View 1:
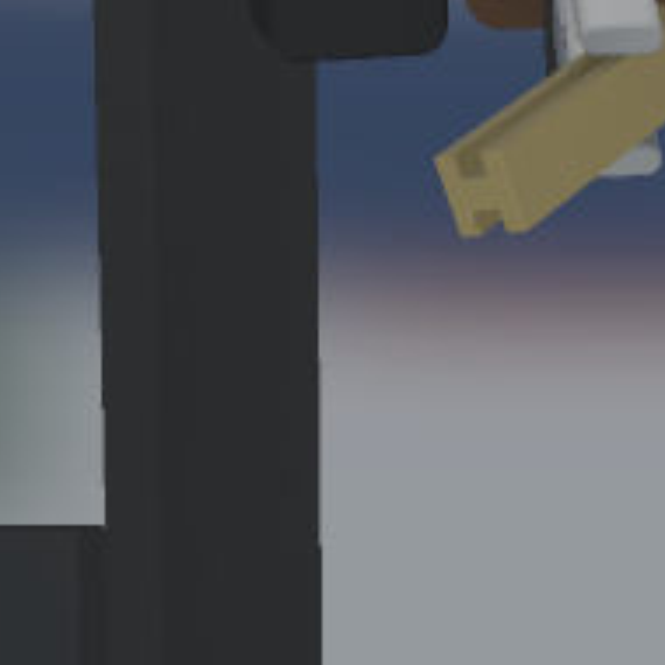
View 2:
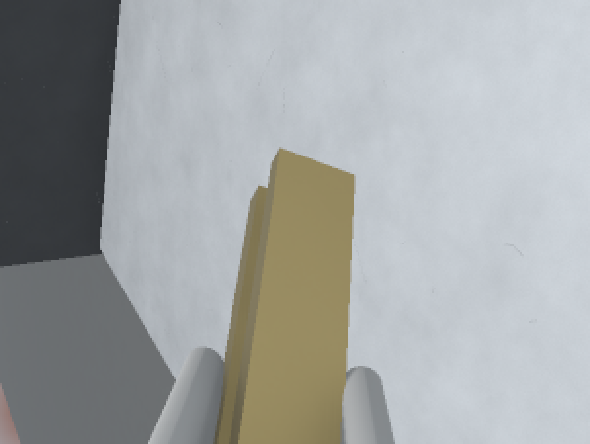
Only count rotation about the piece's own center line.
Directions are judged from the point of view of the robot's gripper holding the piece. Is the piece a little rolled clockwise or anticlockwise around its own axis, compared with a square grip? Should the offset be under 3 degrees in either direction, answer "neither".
clockwise

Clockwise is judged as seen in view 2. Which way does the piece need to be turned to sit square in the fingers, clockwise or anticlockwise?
anticlockwise

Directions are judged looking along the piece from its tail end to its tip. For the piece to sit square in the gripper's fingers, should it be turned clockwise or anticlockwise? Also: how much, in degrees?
anticlockwise, 20 degrees
